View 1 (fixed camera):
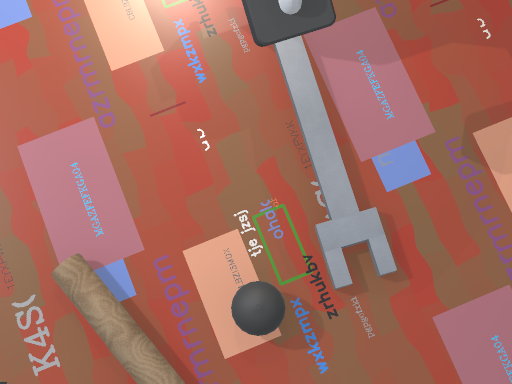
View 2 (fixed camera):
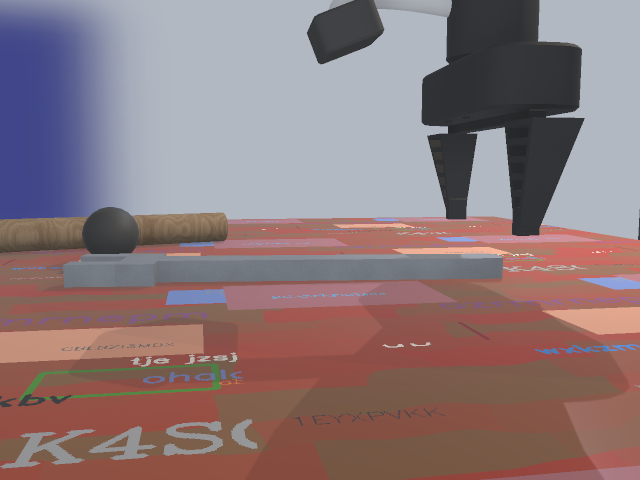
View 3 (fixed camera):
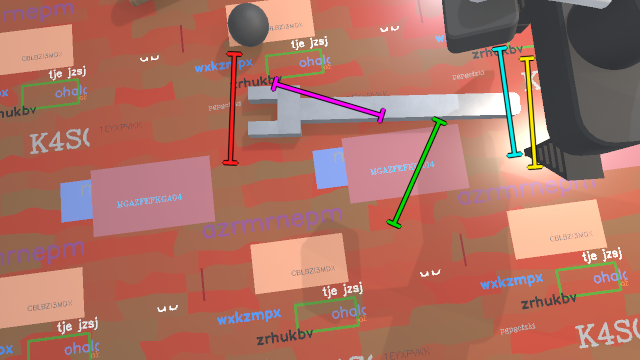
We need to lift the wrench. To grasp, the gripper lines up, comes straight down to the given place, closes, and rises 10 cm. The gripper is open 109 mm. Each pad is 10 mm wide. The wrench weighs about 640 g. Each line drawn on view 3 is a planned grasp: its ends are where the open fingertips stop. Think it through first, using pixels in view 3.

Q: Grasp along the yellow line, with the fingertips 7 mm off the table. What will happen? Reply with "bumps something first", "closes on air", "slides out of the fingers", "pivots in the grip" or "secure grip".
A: Open fingertips: (535, 166) and (526, 58)
Way in: clear.
Between the pads: nothing. They close 8 mm to the side of it.
Answer: closes on air
